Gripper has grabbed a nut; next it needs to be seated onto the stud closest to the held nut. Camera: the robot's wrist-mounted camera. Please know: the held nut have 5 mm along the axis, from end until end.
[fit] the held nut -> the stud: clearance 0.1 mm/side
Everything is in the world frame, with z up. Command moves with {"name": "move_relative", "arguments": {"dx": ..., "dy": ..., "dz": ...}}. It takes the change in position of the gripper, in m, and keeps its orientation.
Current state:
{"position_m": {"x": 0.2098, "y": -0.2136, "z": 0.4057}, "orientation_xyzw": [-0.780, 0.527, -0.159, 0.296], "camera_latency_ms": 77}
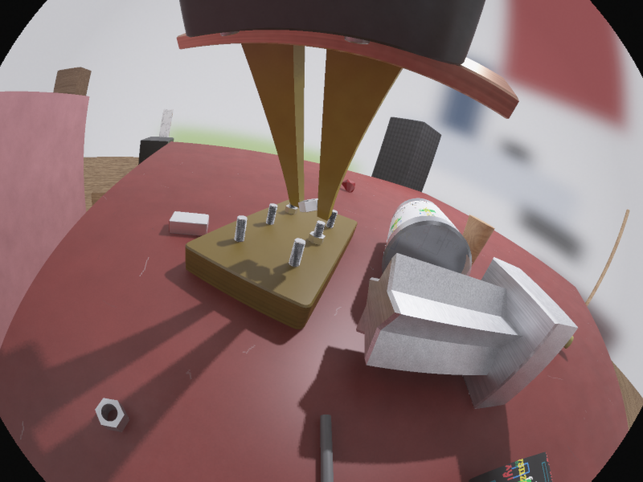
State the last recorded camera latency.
77 ms

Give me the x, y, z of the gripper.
{"x": 0.2098, "y": -0.2136, "z": 0.4057}

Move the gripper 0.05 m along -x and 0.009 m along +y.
{"name": "move_relative", "arguments": {"dx": -0.0500, "dy": 0.0090, "dz": 0.0000}}
